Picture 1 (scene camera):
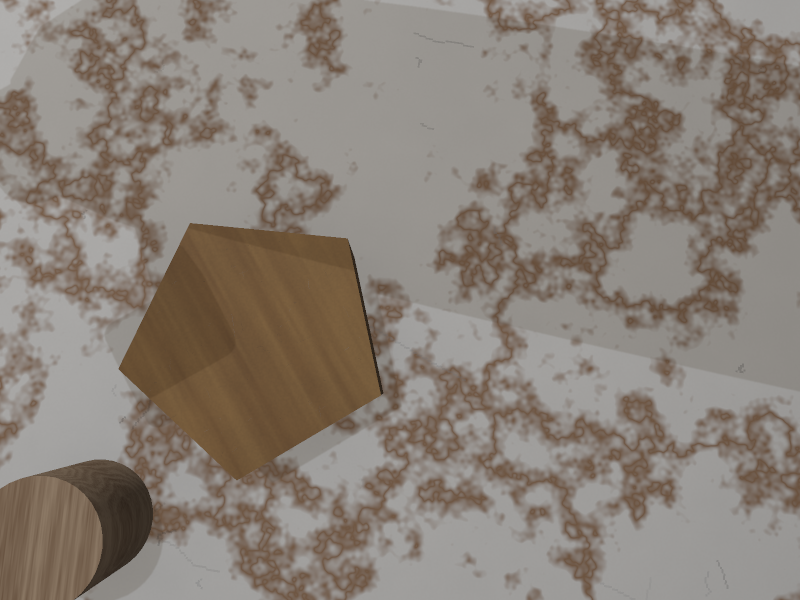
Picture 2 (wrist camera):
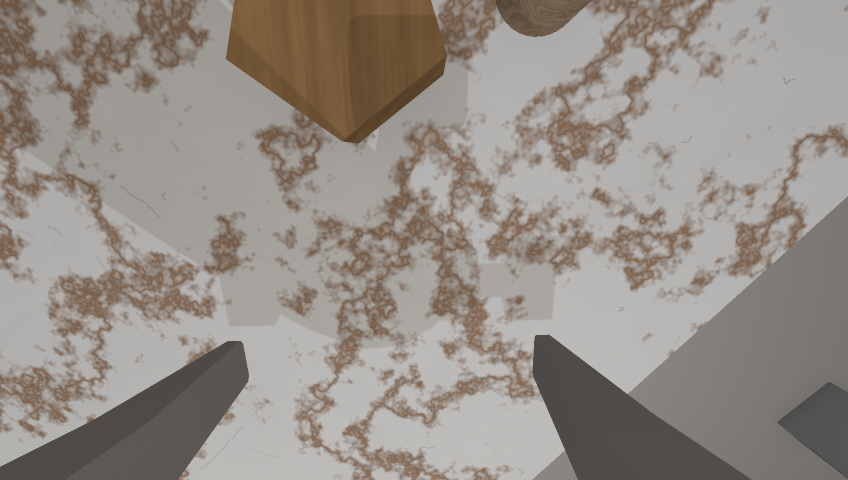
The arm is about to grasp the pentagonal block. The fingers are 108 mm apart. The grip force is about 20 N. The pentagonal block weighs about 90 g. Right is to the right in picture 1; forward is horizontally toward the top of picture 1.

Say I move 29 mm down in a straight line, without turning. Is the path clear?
Yes
